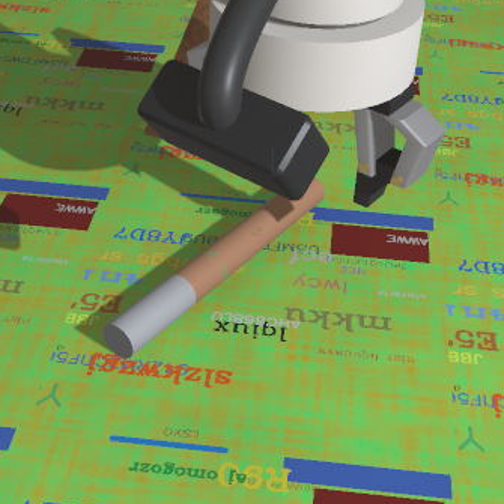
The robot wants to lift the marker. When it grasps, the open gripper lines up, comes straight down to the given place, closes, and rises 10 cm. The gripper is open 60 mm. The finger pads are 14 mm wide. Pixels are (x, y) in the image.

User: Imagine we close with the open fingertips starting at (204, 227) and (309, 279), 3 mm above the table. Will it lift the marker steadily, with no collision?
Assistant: Yes
